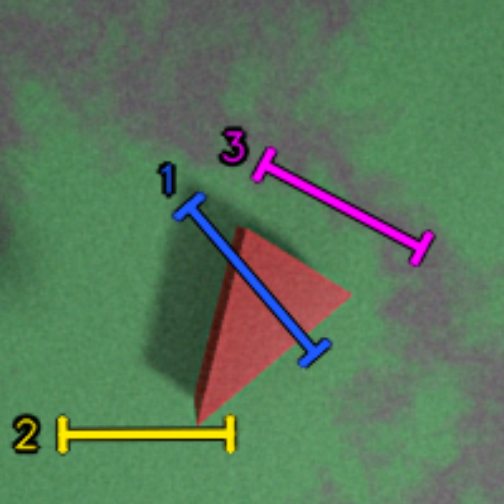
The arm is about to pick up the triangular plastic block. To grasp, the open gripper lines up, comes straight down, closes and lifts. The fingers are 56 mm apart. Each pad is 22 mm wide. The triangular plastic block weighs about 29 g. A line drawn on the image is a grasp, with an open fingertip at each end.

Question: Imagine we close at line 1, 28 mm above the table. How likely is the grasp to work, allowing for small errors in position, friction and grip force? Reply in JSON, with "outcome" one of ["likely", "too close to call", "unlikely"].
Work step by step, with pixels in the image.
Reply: Open fingertips: (189, 206) and (314, 353)
Way in: clear.
The fingers overlap it by 4 mm from their tips.
Width at the pads: 34 mm
Once gripped, the pads press on it head-on.
Weight: about 29 g
Center of mass: (258, 310), 6 mm horizontally from the middle of where it's gripped
The pads can hold that.
Answer: {"outcome": "likely"}
